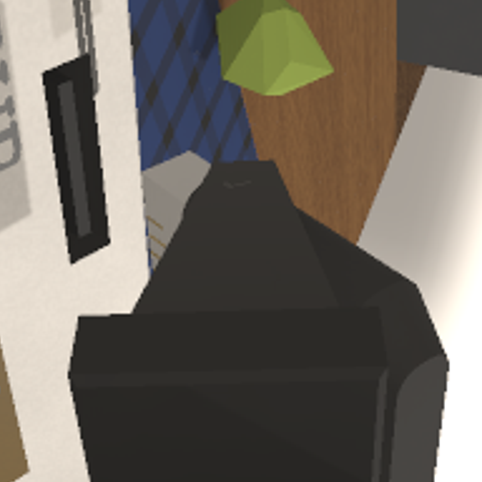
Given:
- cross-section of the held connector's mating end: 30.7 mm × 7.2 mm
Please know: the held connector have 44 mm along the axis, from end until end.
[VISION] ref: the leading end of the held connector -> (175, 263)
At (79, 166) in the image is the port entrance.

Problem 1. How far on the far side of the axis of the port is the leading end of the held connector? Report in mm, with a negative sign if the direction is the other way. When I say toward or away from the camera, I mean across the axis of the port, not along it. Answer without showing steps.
3.8
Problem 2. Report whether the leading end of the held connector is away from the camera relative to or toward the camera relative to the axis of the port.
Away
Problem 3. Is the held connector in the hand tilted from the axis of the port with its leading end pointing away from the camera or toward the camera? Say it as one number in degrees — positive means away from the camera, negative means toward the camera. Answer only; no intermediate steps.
6
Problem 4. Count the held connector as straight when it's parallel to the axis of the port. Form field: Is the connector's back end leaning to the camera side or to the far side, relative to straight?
The back end leans 6° to the camera side.
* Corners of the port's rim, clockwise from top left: (41, 72), (89, 52), (110, 243), (70, 265)
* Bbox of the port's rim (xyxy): [41, 52, 110, 265]
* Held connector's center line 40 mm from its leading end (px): (391, 433)
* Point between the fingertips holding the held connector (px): (250, 319)
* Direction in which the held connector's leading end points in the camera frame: [-0.61, -0.52, 0.60]
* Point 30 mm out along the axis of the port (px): (226, 269)
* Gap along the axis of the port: 20.2 mm
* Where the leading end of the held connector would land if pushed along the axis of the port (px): (82, 196)
